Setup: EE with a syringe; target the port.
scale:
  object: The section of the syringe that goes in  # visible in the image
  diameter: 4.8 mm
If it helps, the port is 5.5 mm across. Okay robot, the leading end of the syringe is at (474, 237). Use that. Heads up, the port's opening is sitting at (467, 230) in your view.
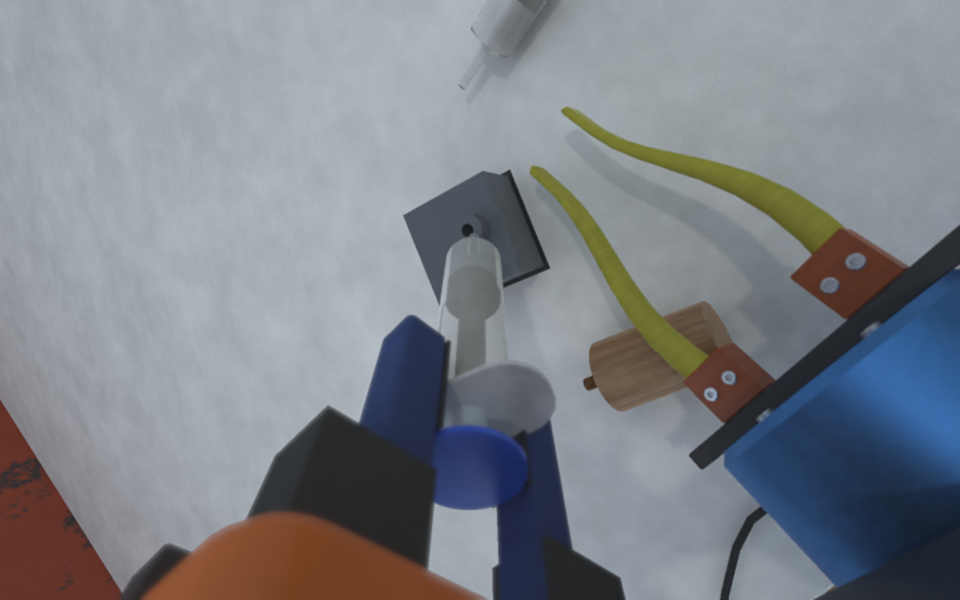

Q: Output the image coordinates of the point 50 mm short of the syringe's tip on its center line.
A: (472, 301)

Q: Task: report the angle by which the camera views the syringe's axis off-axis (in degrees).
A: 24°

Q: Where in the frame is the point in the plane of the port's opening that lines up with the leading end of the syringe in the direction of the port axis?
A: (475, 237)

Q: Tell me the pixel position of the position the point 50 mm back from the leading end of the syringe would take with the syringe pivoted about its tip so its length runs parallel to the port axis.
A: (406, 242)

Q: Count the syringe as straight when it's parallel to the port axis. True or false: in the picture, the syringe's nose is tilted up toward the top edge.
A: True

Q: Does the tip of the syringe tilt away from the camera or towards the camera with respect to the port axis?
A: away

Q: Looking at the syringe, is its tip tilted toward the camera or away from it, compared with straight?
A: away

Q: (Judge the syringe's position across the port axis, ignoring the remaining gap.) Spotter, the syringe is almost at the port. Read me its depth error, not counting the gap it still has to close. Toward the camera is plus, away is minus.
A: +3.5 mm

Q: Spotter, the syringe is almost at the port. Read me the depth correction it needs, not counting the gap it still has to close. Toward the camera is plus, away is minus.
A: -3.5 mm
